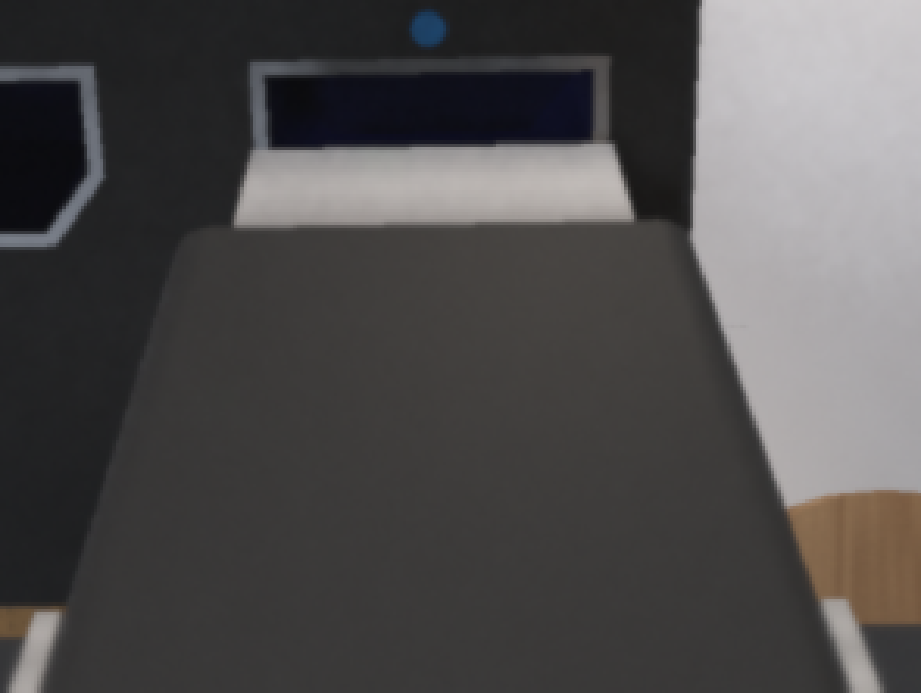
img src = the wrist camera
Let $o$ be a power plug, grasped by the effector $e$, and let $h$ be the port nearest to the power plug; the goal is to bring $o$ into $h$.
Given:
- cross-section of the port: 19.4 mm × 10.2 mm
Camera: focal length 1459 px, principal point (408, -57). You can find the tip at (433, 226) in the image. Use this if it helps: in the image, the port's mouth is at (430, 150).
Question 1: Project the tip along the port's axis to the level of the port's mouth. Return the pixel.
(431, 146)

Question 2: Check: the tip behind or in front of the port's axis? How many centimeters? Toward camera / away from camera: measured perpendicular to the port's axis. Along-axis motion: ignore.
0.03 cm in front

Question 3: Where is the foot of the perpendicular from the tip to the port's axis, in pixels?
(432, 231)
